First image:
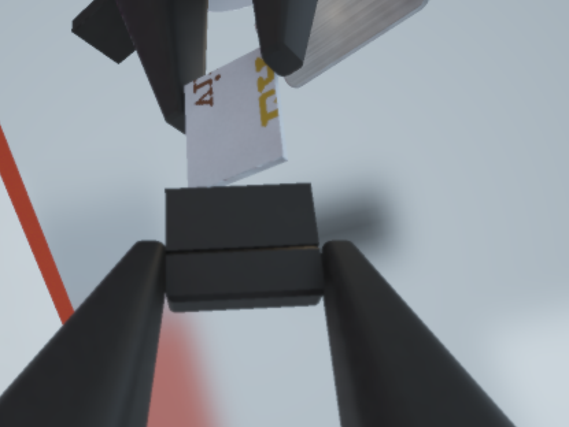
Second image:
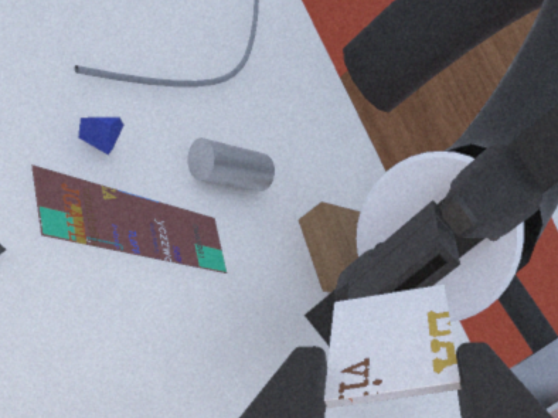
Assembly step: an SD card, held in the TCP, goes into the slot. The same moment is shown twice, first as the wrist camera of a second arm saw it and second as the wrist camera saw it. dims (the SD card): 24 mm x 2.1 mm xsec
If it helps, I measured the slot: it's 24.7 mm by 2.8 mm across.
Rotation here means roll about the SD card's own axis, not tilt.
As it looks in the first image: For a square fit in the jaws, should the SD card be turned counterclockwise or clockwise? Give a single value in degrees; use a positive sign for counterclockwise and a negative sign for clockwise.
9.0
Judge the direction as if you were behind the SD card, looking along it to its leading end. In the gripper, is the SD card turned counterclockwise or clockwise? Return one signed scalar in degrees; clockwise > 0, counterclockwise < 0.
-9.0
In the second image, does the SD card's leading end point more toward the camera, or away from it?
away
